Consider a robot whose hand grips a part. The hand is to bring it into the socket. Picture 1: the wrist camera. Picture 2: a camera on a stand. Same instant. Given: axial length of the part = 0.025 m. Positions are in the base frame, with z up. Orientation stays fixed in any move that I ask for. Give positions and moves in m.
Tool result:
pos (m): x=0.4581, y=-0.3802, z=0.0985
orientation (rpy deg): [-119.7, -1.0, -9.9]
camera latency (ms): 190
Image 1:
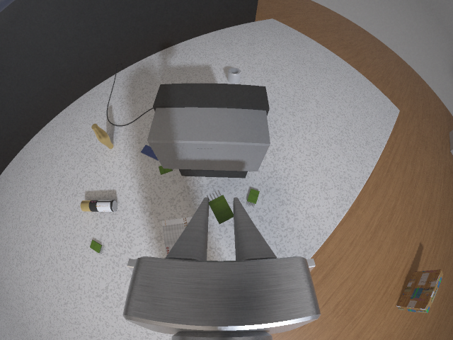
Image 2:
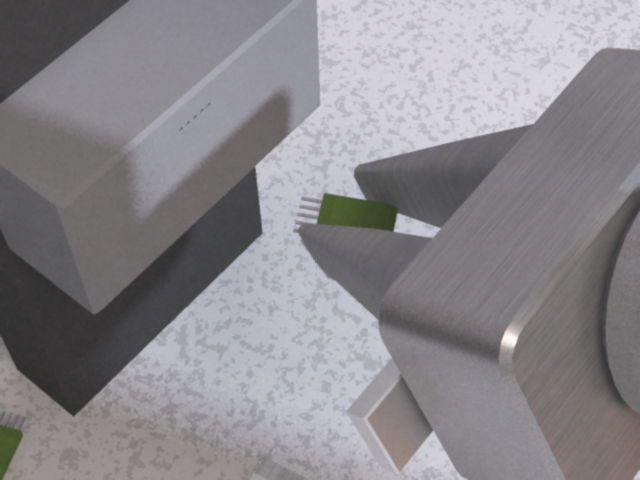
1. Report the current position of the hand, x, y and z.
x=0.4581, y=-0.3802, z=0.0985
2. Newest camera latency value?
190 ms
